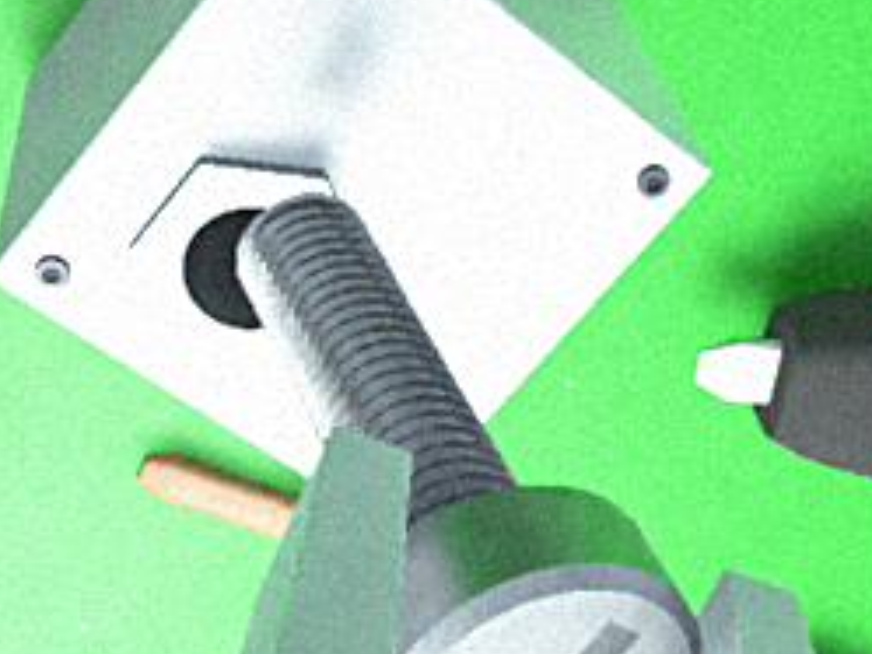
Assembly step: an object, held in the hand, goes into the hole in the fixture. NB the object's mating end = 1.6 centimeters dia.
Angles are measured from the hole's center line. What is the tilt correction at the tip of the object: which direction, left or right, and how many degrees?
Right, 12°
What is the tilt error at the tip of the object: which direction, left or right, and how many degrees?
Left, 12°
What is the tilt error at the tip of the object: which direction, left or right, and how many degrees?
Left, 12°
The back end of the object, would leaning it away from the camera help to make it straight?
No
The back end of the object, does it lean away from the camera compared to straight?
Yes
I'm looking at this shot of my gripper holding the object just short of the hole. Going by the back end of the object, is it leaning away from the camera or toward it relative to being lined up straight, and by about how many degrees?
Away from the camera, 7°
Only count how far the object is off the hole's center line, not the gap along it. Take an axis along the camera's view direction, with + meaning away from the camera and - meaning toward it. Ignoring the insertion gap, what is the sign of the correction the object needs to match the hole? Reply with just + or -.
+
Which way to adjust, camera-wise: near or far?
Far.
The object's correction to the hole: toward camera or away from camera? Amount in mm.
Away from camera, 8 mm.
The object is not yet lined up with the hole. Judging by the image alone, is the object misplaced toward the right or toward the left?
Toward the right
